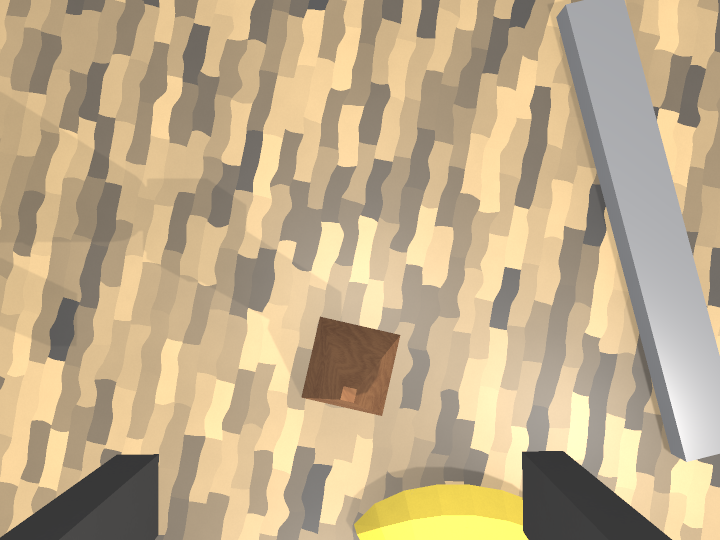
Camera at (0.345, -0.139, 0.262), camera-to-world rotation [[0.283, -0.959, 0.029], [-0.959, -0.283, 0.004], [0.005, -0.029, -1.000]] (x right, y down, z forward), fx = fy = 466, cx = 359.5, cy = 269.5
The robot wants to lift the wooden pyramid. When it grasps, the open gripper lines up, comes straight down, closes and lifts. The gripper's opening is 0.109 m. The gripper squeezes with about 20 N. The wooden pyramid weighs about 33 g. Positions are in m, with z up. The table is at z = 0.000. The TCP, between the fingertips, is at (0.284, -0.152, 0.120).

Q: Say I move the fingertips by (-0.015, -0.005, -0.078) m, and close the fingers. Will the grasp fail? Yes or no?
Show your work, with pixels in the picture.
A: Open fingertips: (230, 453) and (463, 451)
Their height above the table: 0.042 m
Way in: clear.
Between the pads: nothing. They close 0.008 m to the side of it.
Answer: Yes

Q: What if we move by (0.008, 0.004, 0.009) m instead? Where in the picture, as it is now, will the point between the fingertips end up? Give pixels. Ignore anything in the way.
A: (334, 473)

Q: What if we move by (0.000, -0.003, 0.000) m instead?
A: (348, 494)

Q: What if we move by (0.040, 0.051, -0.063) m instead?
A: (259, 306)

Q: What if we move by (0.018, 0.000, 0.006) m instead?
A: (358, 440)

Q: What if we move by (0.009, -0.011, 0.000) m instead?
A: (385, 475)

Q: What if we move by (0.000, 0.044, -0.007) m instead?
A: (207, 443)

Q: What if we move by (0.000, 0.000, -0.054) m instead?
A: (345, 434)
